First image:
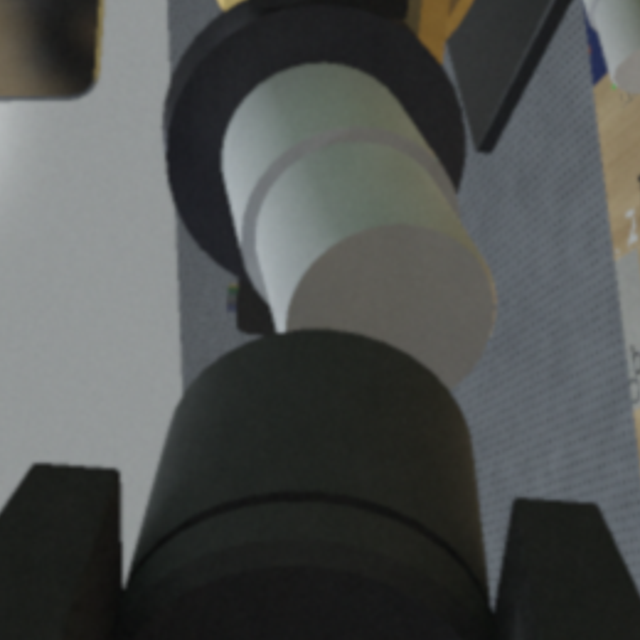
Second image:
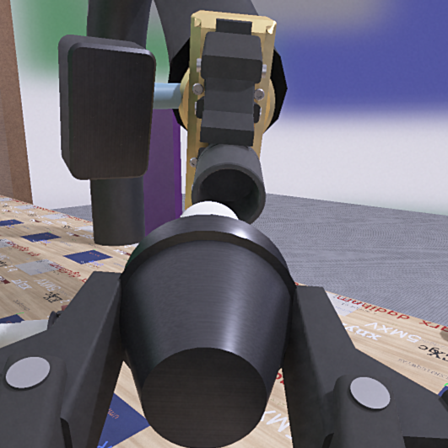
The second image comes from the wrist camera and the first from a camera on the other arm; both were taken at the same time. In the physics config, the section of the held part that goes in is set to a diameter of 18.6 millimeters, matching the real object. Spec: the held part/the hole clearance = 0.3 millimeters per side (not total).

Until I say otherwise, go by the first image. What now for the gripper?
Swing the held part's tail end 11 degrees right, pivoting on its leading end. Move the held part 5.2 mm left and 5.0 mm to the far side. Then guide it straight in.
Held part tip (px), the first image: (391, 323)
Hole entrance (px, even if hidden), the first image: (320, 461)
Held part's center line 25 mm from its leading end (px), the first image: (341, 210)
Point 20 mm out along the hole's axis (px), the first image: (329, 334)
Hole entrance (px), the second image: (228, 198)
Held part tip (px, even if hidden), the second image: (208, 232)
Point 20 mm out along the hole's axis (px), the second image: (228, 230)
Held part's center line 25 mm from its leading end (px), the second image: (207, 266)
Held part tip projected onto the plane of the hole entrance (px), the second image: (210, 212)
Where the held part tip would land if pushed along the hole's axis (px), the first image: (392, 407)
